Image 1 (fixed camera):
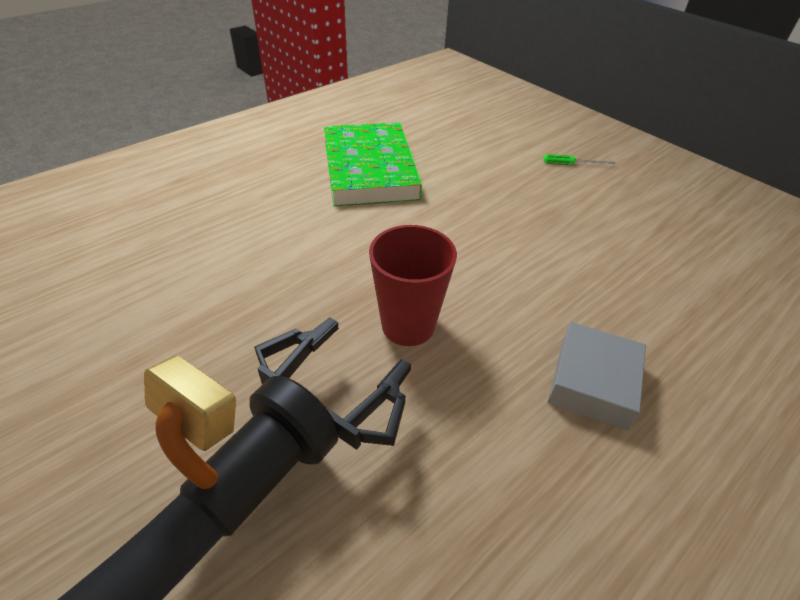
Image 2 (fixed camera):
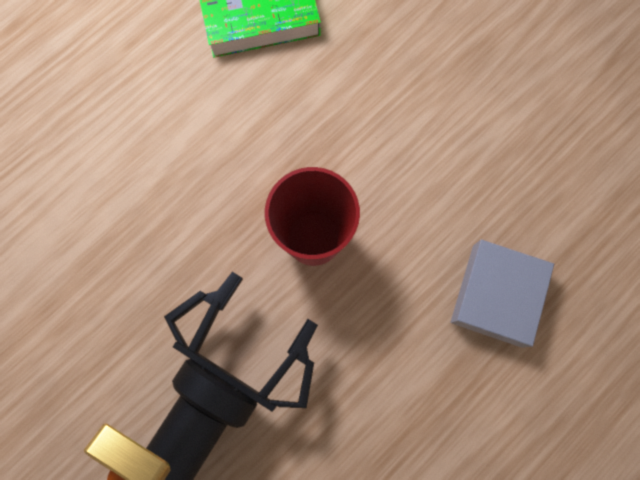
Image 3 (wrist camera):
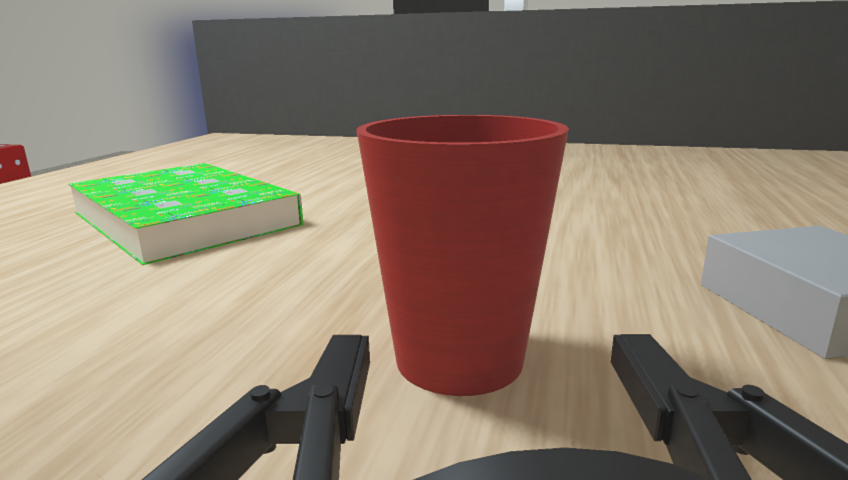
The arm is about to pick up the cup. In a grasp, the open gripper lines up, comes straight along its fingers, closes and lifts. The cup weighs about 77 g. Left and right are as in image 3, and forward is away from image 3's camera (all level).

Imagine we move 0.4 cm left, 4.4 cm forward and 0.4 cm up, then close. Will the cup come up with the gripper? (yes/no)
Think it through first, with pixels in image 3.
Open fingertips: (368, 278) and (561, 277)
Their height above the table: 5.3 cm
Way in: clear.
The fingers overlap it by 0.4 cm from their tips.
They meet a corner or a slope.
That's too steep for friction to hold.
Answer: no

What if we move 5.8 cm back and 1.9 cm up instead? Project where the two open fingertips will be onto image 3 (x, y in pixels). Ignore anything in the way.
(336, 418) and (721, 418)

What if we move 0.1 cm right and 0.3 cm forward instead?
(373, 342) and (610, 342)

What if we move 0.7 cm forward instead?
(371, 336) and (603, 335)

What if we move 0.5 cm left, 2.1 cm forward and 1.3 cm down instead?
(363, 350) and (574, 349)

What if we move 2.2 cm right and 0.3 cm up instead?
(443, 337) and (687, 336)

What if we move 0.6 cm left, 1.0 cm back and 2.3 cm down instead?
(349, 435) and (593, 435)

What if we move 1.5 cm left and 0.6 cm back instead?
(314, 360) and (564, 360)

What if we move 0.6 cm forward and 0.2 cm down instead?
(371, 343) and (604, 342)
